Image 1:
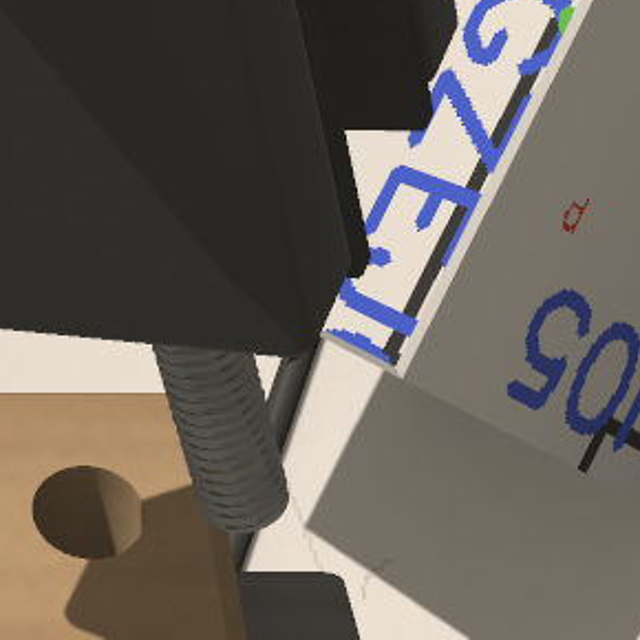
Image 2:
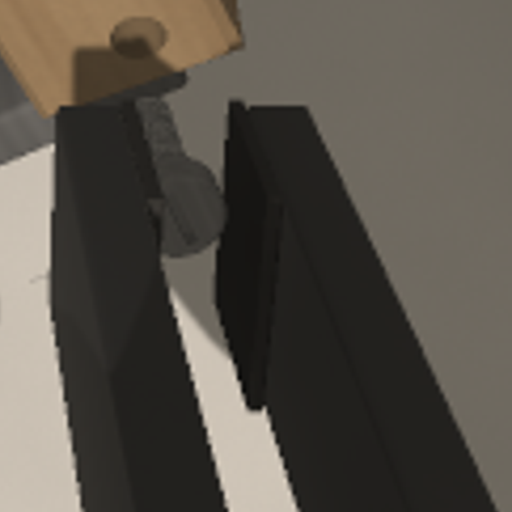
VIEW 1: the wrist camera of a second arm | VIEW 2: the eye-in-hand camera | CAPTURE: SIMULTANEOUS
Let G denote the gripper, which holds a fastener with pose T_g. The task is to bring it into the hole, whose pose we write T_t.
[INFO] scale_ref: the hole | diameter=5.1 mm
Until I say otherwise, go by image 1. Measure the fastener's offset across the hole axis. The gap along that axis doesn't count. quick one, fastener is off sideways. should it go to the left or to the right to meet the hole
to the left
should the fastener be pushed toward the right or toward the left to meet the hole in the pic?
toward the left
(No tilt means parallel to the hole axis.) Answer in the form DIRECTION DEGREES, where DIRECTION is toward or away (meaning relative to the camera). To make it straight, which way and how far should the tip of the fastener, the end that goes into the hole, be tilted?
away 6.0
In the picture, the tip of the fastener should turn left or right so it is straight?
left
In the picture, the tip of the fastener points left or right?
right
